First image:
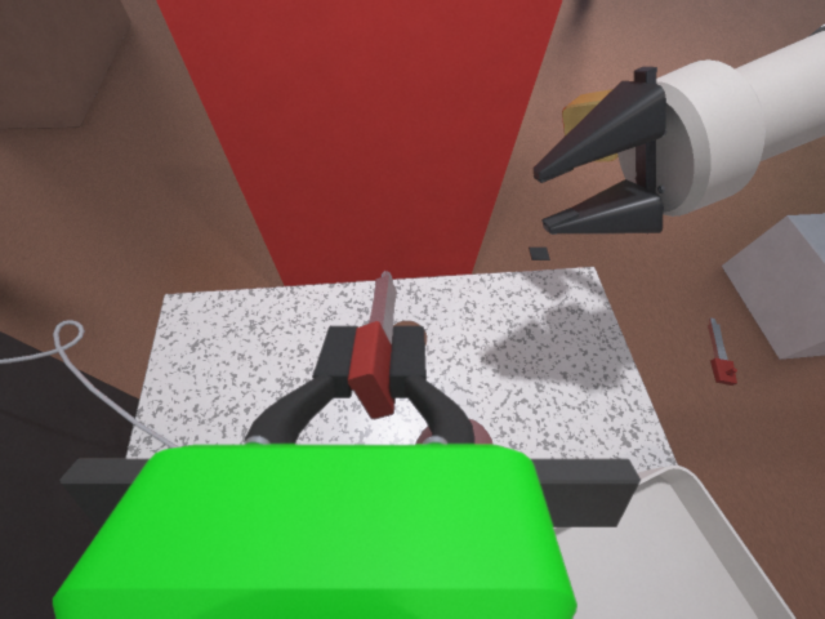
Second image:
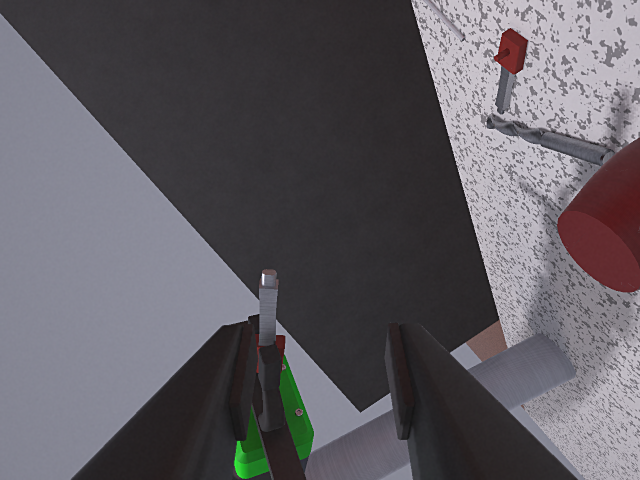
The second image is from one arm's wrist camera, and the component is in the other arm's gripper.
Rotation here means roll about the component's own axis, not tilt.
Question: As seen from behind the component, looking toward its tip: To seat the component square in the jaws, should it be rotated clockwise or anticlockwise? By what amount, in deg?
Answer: Clockwise, 21°
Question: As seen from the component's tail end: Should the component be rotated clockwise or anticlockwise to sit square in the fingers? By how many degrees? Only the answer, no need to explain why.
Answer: Clockwise, 21°
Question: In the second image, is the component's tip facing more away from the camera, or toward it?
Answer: Toward
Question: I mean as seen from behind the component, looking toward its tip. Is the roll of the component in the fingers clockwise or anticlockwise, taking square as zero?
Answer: Anticlockwise
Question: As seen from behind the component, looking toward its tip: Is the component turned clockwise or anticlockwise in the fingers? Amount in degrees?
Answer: Anticlockwise, 21°
